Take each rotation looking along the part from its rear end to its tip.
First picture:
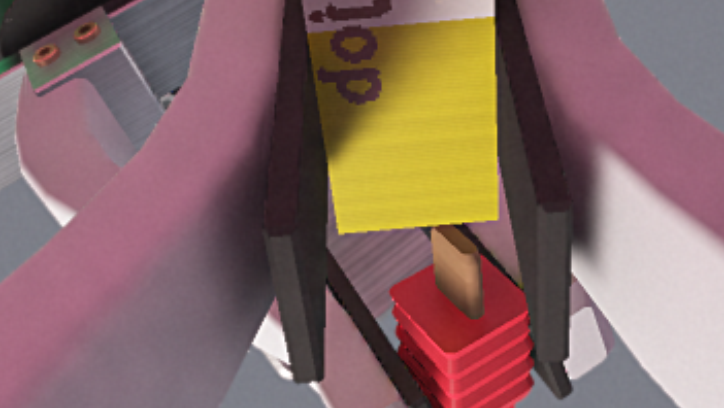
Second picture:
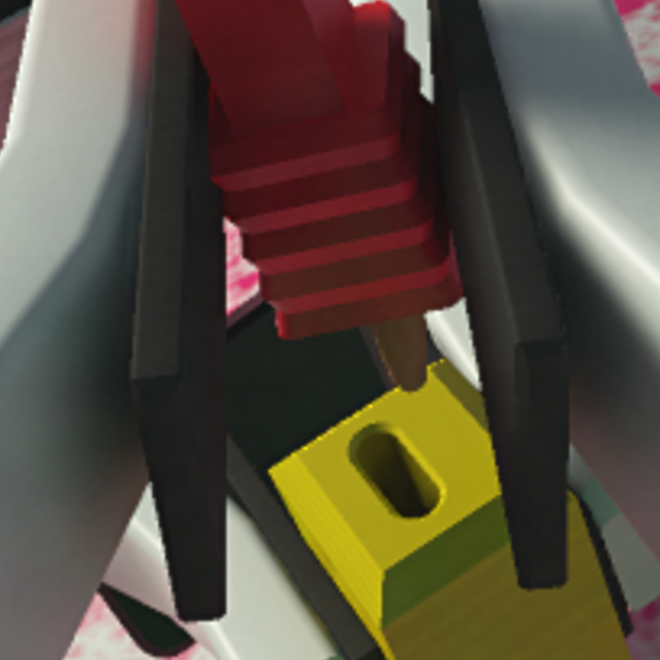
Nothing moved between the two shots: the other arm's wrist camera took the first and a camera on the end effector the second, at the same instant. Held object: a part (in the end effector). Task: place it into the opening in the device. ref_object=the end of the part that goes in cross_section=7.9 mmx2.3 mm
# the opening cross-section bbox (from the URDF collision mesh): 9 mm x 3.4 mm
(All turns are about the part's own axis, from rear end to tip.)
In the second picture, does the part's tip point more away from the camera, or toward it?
away

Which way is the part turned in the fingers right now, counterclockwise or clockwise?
clockwise
